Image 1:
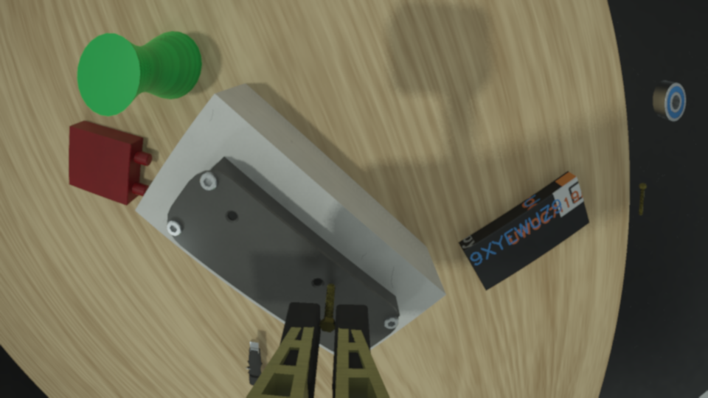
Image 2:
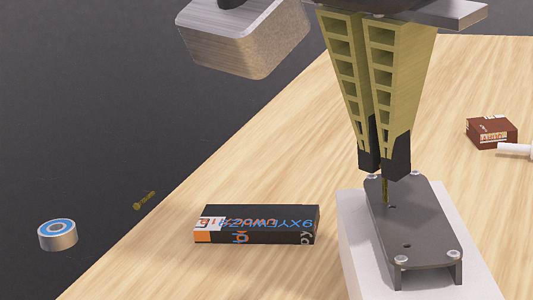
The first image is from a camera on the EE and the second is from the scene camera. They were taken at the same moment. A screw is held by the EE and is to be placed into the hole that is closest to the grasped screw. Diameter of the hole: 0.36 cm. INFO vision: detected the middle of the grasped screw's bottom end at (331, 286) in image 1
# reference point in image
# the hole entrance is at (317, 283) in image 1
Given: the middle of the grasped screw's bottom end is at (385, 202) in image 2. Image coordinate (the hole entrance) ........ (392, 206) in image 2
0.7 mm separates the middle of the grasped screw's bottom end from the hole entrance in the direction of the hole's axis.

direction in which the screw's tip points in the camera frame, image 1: [-0.01, -0.35, 0.94]
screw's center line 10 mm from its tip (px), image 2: (384, 185)
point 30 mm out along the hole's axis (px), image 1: (313, 343)
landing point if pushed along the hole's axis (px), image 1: (331, 285)

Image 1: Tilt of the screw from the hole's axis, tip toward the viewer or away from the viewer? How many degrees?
away, 3 deg

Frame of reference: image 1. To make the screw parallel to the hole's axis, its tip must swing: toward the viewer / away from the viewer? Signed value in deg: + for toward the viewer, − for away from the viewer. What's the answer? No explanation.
3

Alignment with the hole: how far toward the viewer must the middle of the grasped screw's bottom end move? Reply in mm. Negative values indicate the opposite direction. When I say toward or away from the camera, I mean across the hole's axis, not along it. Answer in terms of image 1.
0.7
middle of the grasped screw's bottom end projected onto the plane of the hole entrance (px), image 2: (385, 203)

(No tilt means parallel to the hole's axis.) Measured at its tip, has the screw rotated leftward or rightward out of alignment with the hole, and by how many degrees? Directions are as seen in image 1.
Rightward, 2°

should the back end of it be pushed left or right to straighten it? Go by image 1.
right

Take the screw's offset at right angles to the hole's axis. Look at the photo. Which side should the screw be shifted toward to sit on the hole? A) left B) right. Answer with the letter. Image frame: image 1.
A
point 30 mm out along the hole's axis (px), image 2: (390, 152)
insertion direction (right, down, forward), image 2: [0.09, 0.91, 0.40]
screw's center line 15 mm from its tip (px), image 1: (329, 312)
